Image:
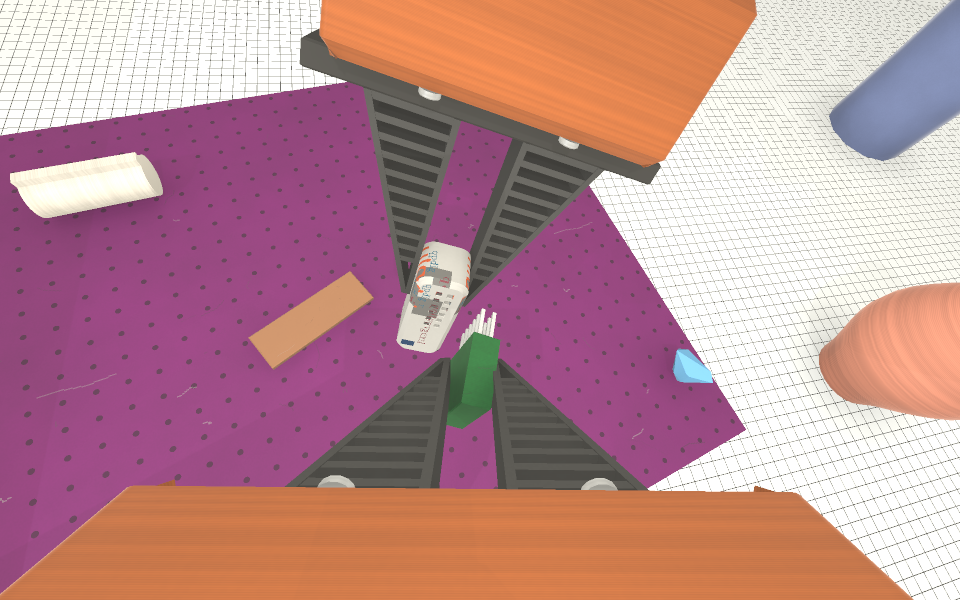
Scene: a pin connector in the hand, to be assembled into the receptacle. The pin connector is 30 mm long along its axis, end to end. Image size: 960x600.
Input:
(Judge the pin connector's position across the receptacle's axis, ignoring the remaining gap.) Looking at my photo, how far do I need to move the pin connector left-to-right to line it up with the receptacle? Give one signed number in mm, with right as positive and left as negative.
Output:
-13.2 mm
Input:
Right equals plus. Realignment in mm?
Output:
-13.2 mm
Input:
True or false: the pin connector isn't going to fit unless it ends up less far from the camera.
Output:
False
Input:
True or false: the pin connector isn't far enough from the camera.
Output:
True
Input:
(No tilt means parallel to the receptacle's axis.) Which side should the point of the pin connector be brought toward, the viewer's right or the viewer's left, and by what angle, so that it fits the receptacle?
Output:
The viewer's left, 6°
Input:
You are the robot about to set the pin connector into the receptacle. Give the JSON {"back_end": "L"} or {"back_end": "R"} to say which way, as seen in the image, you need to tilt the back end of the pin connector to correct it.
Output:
{"back_end": "R"}
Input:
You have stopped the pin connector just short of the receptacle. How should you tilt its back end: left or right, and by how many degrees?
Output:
Right, 6°
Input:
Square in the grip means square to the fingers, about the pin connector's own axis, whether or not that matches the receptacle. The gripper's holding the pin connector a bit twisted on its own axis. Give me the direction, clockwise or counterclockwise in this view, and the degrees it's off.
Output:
Clockwise, 19°
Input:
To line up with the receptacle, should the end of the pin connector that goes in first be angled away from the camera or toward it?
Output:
away
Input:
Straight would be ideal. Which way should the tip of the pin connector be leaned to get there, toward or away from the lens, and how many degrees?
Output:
Away from the lens, 4°
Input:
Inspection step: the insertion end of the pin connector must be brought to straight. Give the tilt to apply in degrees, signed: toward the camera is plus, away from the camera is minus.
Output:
-4°
